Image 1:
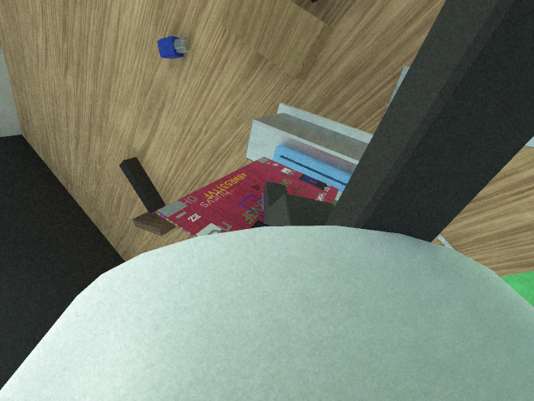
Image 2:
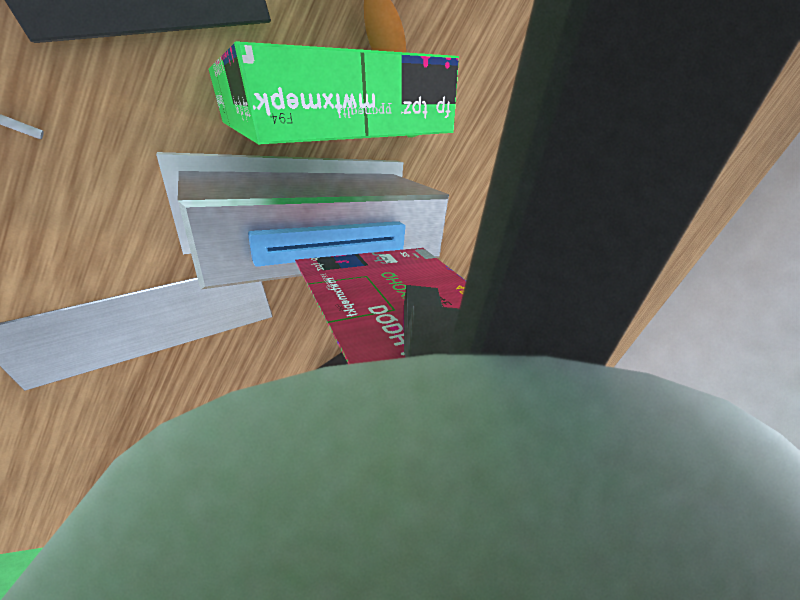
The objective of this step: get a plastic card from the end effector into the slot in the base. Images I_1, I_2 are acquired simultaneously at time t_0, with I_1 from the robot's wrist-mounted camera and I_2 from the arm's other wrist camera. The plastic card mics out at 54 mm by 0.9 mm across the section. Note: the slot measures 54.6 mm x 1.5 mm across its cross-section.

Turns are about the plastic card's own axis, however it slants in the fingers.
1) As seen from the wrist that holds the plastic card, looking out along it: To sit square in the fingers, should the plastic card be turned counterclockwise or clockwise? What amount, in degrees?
0 degrees
